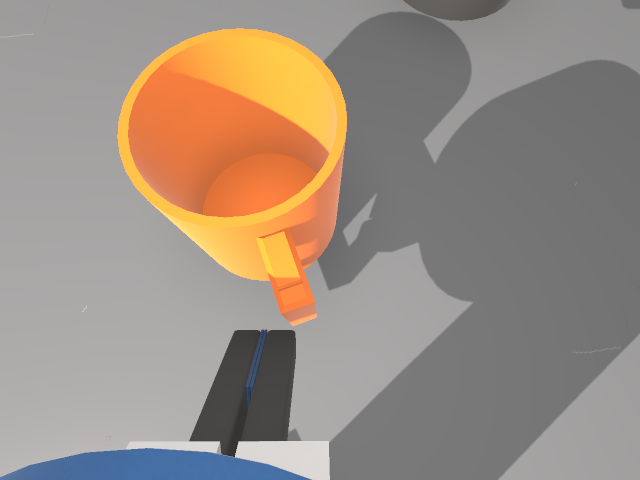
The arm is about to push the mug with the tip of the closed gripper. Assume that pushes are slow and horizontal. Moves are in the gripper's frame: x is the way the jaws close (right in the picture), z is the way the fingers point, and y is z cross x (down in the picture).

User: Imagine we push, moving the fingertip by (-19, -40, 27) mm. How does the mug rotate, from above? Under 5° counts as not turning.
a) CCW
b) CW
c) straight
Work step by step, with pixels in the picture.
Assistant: The push goes from (265, 343) to (222, 220).
In the picture, it goes mostly up.
The center of mass is at (260, 194). Projected to the push's height, it's at (254, 177).
The push's line passes left of the center of mass.
Pushing up, left of the center of mass, turns it clockwise.
Answer: b

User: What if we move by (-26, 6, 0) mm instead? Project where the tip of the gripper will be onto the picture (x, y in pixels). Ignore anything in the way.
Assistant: (197, 358)

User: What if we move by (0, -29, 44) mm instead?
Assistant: (275, 234)

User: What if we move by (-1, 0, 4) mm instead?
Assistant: (264, 338)

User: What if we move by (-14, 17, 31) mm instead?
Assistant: (245, 339)

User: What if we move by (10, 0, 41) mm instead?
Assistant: (297, 295)

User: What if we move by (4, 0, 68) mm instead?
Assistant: (289, 273)

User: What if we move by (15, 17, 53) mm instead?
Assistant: (310, 314)
